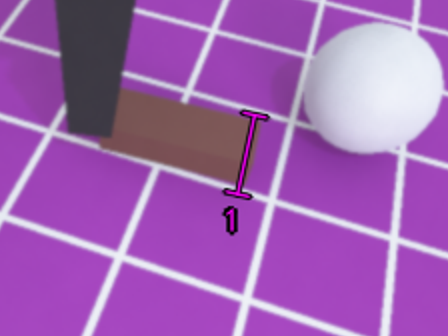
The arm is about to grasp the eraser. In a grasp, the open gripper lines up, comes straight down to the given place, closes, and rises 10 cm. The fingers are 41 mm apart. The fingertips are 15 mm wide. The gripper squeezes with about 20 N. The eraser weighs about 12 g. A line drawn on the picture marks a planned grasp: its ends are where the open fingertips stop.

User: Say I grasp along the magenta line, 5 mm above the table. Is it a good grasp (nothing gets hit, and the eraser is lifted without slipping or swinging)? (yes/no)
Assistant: yes
